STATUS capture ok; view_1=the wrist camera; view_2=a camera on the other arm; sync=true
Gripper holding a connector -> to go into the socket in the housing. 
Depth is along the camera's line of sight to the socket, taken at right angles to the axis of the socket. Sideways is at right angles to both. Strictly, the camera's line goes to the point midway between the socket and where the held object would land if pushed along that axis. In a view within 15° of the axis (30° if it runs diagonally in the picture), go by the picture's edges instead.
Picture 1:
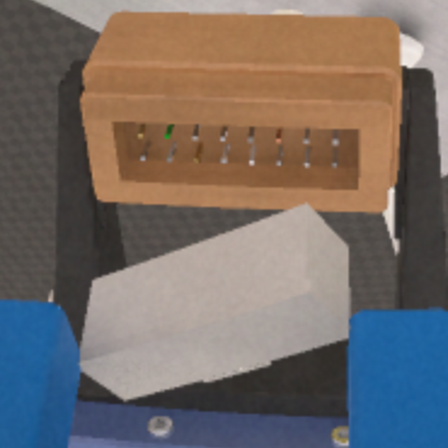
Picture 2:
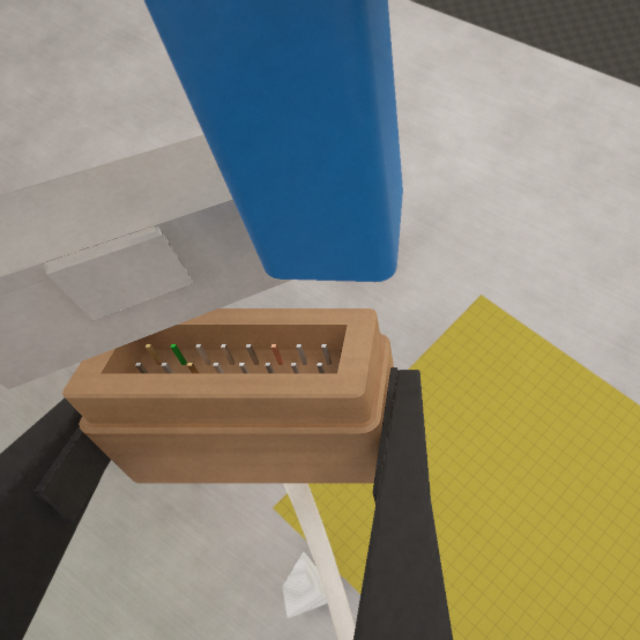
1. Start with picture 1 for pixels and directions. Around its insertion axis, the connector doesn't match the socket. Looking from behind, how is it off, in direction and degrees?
Counter-clockwise by 30°
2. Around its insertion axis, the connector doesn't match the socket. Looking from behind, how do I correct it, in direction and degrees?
Clockwise by 30°
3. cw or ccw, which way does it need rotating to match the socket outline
cw
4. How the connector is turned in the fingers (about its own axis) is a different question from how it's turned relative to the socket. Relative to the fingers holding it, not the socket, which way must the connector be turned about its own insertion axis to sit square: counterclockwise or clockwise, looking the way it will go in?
Clockwise
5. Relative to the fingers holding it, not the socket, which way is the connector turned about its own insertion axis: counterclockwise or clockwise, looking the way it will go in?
Counterclockwise
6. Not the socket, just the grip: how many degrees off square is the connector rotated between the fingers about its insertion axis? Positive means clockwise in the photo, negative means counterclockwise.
-30°
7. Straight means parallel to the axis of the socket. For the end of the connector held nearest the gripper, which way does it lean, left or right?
right
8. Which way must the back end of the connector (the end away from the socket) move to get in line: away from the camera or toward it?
Toward it
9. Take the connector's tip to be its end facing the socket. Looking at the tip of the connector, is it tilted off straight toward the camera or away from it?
Toward
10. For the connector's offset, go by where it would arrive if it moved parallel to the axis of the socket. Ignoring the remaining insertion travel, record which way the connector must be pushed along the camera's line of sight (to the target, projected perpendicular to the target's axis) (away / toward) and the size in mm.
Toward, 7.2 mm
